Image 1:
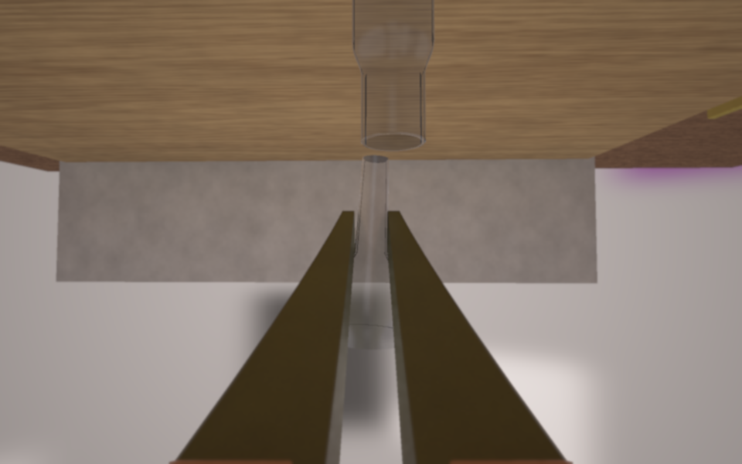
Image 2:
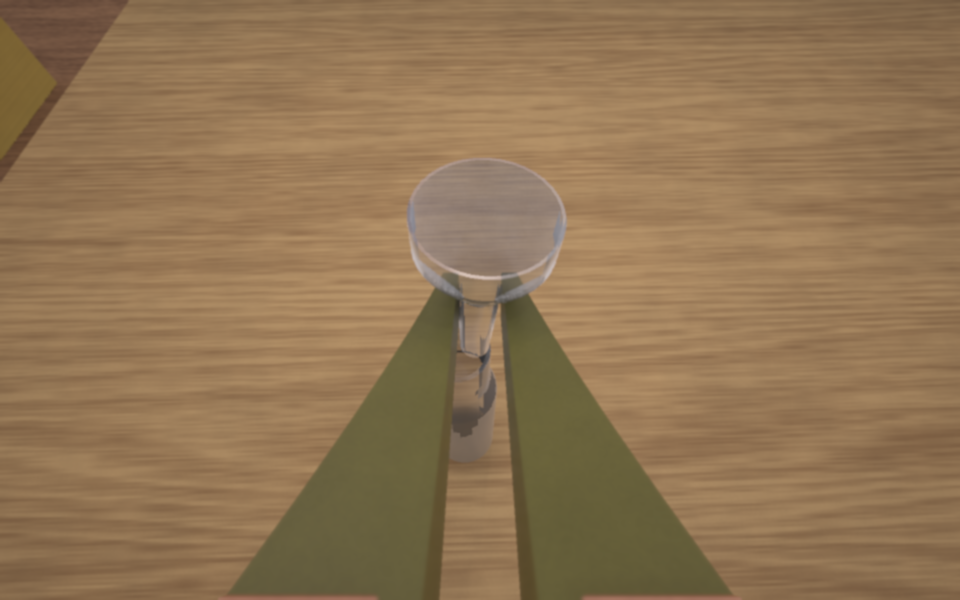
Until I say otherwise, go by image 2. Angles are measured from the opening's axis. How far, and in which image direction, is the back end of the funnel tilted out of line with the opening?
3° to the right
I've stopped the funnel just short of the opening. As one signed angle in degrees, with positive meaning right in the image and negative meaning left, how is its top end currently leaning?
3°
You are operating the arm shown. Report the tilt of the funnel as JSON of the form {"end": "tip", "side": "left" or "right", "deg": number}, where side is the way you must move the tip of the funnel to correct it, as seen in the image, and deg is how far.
{"end": "tip", "side": "right", "deg": 3}
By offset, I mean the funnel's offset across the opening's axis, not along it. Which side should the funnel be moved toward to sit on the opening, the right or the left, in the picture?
left
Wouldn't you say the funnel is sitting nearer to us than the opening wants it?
Yes
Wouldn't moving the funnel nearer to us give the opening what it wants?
No
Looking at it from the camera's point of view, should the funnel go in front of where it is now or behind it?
behind
